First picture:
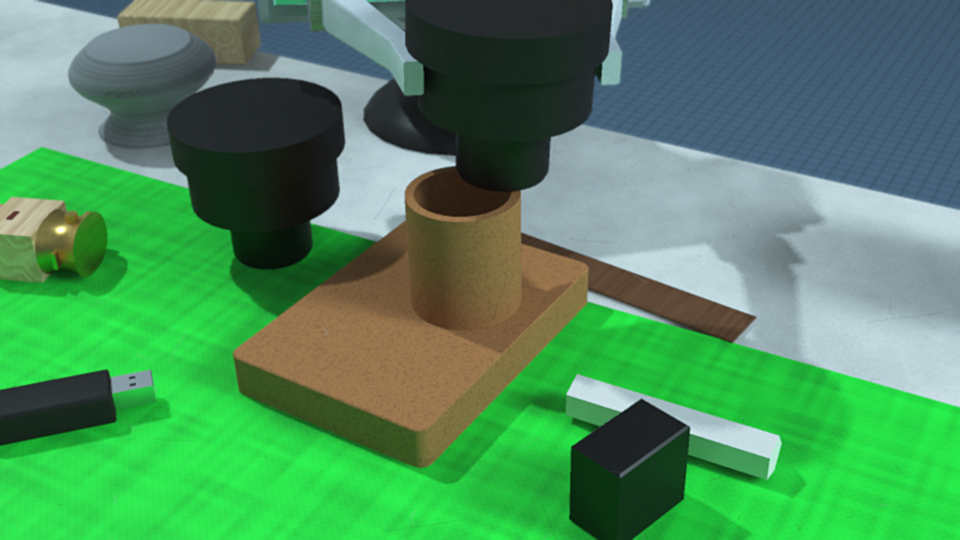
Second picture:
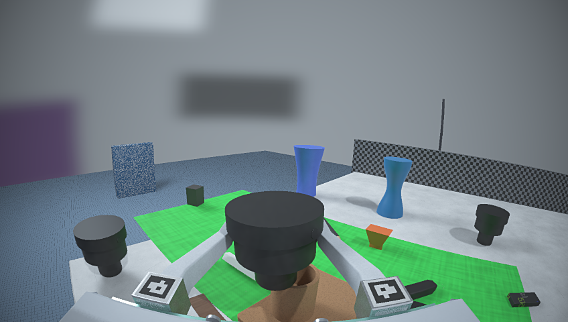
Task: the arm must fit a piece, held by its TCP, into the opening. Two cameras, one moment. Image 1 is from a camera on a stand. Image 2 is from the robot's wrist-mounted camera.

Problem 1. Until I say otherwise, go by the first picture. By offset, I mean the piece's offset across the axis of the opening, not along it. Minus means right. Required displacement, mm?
12.0 mm
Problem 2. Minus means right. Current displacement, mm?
-12.0 mm
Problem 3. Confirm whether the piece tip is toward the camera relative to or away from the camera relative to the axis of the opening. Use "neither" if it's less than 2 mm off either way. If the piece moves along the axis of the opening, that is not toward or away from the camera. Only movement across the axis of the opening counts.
away
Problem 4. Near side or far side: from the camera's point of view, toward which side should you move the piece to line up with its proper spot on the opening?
Near side
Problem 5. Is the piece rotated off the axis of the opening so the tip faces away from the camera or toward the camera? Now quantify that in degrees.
0°
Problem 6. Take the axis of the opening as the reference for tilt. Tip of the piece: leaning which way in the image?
Left
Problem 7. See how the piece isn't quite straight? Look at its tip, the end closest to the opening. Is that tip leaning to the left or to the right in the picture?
Left
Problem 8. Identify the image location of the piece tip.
[502, 170]
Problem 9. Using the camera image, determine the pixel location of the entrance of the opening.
[462, 192]
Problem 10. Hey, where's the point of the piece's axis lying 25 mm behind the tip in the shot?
[505, 94]
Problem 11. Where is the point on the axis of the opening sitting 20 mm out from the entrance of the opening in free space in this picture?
[460, 131]
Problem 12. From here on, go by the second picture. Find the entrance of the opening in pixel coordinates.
[295, 272]
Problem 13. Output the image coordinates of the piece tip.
[276, 278]
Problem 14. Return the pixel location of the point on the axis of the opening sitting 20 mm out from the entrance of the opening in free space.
[297, 249]
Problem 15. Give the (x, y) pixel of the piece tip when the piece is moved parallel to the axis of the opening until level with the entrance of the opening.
[276, 279]
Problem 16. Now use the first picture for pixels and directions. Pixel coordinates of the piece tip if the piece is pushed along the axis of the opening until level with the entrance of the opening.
[502, 174]
